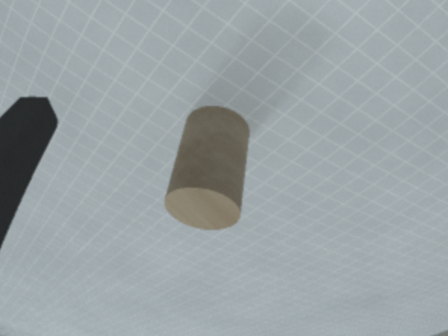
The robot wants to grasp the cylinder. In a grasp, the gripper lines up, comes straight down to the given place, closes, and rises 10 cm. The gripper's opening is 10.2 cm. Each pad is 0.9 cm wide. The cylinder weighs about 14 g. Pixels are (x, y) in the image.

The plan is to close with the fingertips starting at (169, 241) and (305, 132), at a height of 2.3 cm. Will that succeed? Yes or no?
No
